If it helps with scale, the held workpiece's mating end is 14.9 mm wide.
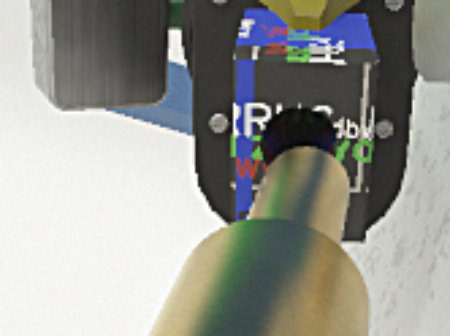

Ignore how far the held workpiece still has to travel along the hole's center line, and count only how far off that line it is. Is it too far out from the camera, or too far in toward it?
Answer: Too far in toward the camera, 1.1 mm.
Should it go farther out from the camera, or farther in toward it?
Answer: Farther out from the camera, 1.1 mm.
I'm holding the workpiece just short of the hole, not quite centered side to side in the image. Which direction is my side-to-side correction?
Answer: Leftward.
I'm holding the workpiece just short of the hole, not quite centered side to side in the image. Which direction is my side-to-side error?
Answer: Rightward.
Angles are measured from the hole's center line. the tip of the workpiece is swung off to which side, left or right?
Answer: right
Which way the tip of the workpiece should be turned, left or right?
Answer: It should be turned to the left.
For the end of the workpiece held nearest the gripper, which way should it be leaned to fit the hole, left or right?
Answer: right
